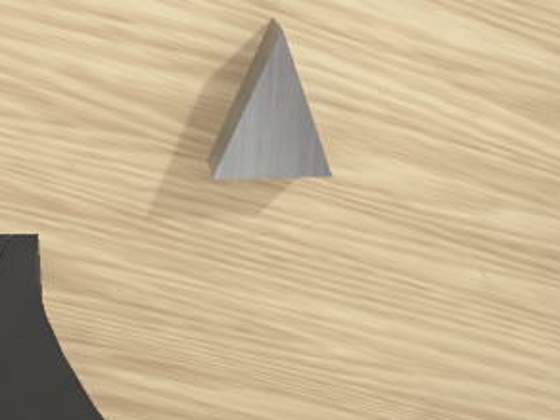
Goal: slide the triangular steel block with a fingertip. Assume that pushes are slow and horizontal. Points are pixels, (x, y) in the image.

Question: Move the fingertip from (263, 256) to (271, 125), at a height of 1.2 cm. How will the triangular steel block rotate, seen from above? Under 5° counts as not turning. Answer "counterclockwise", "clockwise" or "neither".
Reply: neither
